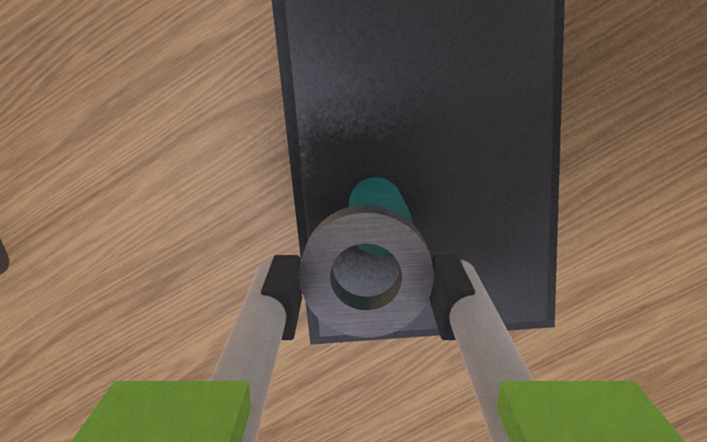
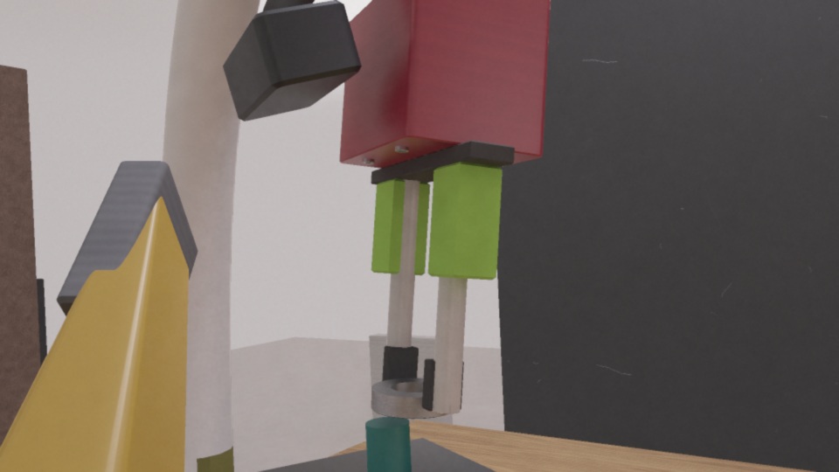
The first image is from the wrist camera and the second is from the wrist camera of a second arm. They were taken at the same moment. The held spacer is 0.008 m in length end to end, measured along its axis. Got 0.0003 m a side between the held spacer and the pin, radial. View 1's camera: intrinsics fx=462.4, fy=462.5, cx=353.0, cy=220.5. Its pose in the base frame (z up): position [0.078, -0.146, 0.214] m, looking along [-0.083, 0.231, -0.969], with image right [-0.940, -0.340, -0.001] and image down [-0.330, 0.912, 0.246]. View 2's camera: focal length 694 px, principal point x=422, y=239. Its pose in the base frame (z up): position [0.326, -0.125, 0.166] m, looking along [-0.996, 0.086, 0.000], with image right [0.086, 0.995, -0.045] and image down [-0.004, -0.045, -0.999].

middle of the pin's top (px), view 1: x=380, y=224
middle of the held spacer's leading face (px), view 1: x=366, y=265
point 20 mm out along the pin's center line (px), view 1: x=385, y=247
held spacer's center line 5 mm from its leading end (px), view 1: x=366, y=273
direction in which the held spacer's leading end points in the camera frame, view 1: [0.04, -0.28, 0.96]
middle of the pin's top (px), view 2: x=387, y=422
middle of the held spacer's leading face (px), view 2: x=413, y=407
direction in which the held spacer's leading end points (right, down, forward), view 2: [-0.01, 1.00, 0.02]
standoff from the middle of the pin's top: 5.0 mm
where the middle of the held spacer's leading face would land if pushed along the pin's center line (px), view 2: x=414, y=420
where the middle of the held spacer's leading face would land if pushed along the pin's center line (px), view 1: x=365, y=259

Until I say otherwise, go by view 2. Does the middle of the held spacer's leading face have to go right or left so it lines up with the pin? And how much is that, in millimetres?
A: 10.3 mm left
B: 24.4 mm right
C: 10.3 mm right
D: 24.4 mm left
A

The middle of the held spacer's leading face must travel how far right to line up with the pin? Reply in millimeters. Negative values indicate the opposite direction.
-10.3

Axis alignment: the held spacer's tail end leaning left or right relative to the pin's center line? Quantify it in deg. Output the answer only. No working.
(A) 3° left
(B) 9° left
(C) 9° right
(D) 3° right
D
